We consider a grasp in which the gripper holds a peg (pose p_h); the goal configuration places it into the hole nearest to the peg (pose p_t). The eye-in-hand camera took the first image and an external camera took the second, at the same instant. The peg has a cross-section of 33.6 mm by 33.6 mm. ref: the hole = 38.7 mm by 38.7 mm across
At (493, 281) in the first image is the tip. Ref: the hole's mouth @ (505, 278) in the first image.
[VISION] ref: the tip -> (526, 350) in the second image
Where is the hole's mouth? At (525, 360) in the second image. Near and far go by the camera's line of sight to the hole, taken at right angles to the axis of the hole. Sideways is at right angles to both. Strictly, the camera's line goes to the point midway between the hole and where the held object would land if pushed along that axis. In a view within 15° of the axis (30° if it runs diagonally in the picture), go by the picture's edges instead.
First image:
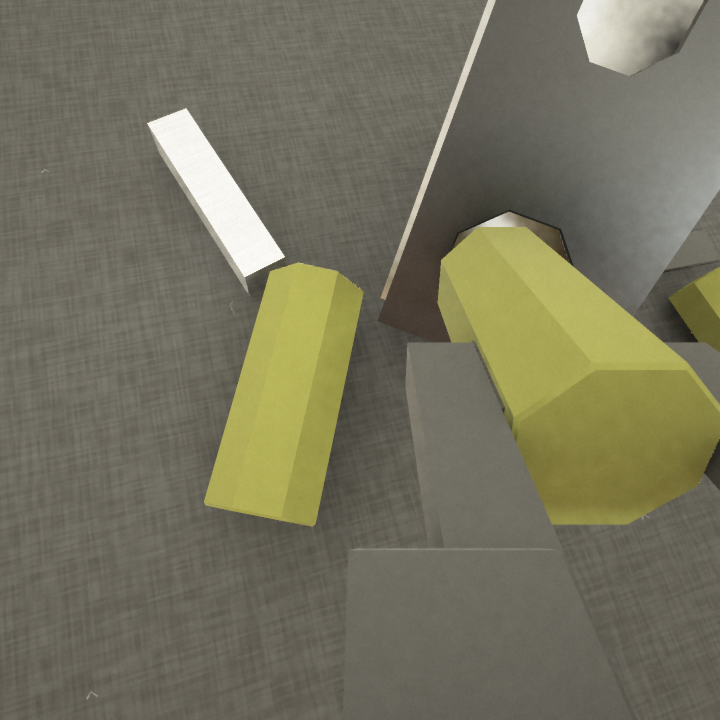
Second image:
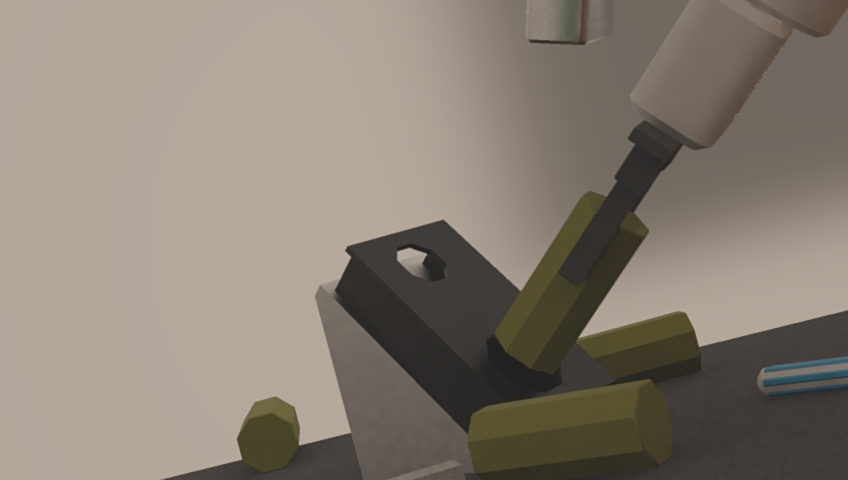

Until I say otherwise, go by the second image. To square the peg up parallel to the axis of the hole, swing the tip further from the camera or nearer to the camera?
further

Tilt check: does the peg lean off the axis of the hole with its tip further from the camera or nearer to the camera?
nearer

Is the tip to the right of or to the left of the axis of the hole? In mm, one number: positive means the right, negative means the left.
-2

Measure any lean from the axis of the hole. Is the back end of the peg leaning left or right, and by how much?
Right, 1.7°

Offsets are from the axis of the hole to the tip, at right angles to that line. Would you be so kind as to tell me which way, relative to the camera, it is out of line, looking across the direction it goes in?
Toward the camera

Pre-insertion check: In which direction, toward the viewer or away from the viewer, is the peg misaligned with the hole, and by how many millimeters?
Toward the viewer, 4 mm

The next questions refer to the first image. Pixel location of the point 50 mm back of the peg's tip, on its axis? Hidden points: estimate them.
(548, 361)

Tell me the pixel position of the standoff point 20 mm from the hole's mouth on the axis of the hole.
(509, 301)

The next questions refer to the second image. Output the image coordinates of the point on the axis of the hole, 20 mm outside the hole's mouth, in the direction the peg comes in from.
(543, 330)

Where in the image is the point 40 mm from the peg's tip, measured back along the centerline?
(570, 283)

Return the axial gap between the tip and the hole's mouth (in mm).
8 mm

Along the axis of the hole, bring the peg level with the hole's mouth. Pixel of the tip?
(519, 362)

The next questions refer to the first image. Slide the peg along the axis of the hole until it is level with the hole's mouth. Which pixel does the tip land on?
(492, 273)

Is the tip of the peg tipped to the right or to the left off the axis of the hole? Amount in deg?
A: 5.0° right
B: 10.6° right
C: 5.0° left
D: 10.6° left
D

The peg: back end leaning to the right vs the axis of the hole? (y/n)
yes

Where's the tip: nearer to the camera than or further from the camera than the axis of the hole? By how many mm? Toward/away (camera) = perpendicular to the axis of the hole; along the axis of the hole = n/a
nearer, 3 mm
